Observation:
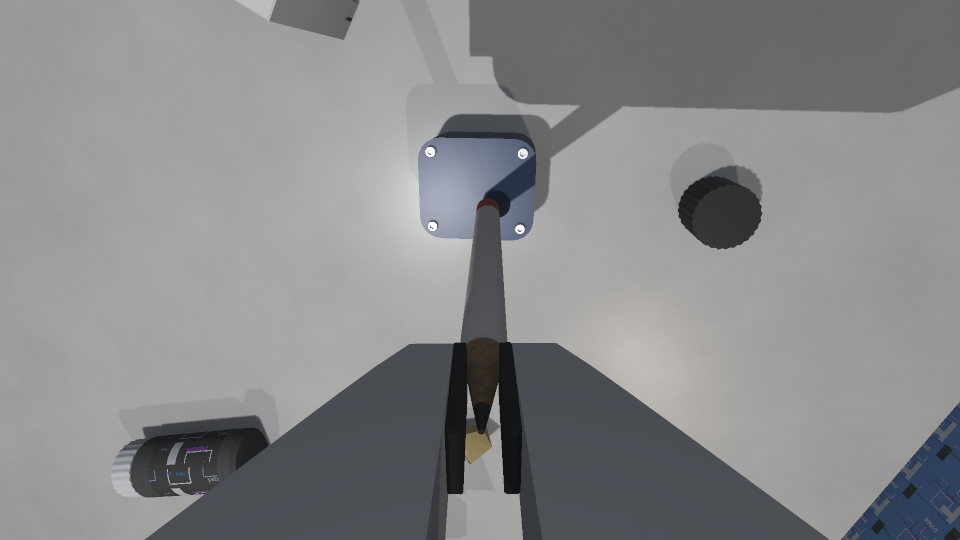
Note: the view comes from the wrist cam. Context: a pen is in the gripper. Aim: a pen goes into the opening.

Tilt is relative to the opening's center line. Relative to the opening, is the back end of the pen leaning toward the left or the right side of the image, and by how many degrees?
Toward the right side, 4 degrees

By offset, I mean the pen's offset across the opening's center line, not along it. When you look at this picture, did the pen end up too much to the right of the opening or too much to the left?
left

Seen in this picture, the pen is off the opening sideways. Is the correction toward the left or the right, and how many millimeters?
Toward the right, 3 mm
